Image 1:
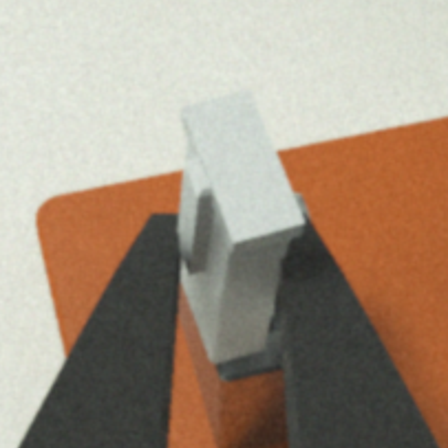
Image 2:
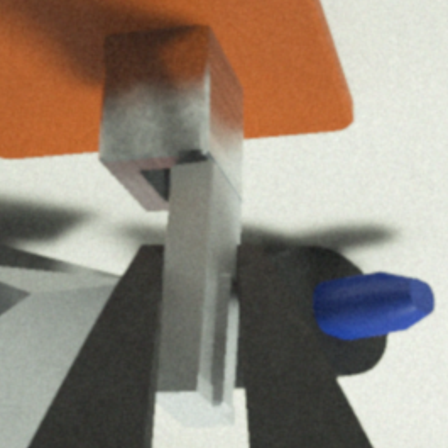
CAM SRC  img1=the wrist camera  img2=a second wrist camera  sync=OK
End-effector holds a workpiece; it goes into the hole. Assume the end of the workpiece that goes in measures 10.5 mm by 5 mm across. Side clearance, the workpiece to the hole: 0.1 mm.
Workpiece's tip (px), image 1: (218, 305)
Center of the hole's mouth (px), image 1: (262, 280)
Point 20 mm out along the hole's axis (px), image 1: (270, 149)
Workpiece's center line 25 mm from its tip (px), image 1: (240, 171)
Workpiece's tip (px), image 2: (208, 182)
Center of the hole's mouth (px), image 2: (173, 185)
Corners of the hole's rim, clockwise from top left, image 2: (137, 170), (183, 166), (207, 198), (164, 202)
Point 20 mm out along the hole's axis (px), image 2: (169, 357)
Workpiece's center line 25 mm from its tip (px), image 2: (191, 399)
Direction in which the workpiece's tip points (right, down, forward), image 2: [0.07, -0.90, 0.44]
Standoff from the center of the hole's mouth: 1 mm
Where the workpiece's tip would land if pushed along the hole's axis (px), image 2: (208, 175)
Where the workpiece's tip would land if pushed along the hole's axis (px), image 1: (218, 310)
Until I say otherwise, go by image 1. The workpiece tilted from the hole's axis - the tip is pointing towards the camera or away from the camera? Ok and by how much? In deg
Away, 7°
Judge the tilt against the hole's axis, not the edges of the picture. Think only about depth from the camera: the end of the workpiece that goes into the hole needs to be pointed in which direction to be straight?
Toward the camera
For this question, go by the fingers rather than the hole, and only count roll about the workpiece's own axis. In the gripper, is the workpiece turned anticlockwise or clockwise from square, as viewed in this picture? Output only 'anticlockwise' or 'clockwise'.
anticlockwise
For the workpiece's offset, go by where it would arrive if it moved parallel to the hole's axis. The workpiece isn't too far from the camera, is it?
No, it isn't.
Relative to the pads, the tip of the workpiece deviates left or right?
Left
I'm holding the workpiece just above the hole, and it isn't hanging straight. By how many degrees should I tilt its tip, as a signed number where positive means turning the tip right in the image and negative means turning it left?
3°
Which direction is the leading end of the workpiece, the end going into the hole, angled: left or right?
left
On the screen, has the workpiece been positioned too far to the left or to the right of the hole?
It has been positioned too far to the left.
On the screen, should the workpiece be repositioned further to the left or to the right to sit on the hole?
It should be repositioned further to the right.
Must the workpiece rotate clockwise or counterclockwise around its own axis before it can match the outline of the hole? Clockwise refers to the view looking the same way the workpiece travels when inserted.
Clockwise
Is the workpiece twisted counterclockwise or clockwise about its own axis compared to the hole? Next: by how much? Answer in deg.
Counterclockwise, 5°
